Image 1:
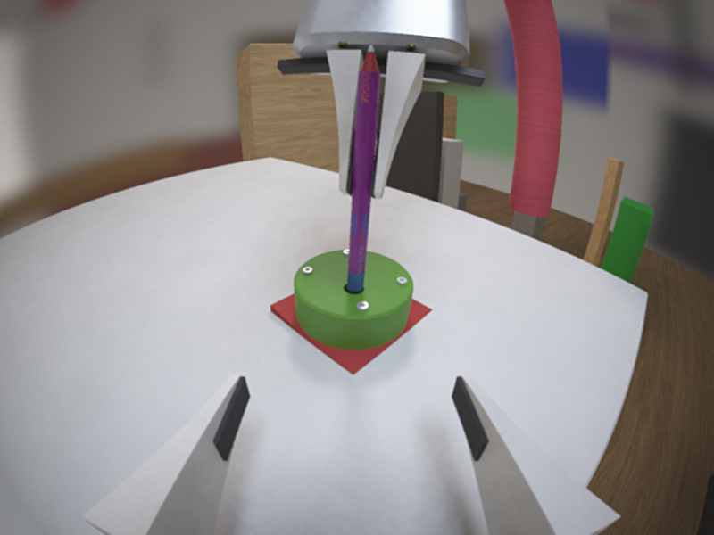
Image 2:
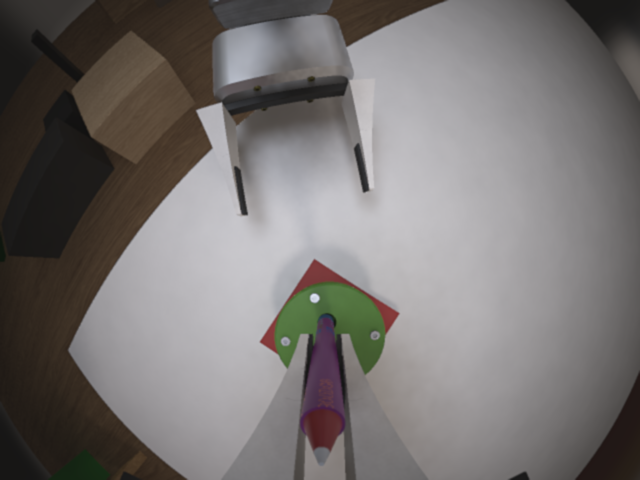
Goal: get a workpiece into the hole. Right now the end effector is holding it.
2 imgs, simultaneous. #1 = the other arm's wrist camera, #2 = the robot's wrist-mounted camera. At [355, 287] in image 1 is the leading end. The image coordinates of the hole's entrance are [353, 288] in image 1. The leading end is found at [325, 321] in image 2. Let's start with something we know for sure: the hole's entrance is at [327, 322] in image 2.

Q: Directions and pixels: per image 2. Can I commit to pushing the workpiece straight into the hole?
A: Yes. It's lined up and straight, so guide it straight in.
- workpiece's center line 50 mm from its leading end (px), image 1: [361, 203]
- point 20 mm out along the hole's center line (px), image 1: [355, 258]
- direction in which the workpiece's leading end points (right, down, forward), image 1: [-0.05, 0.85, 0.53]
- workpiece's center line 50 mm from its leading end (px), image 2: [325, 343]
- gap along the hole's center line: 1.1 mm
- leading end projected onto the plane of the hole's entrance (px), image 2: [325, 320]
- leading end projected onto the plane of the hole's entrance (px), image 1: [355, 289]
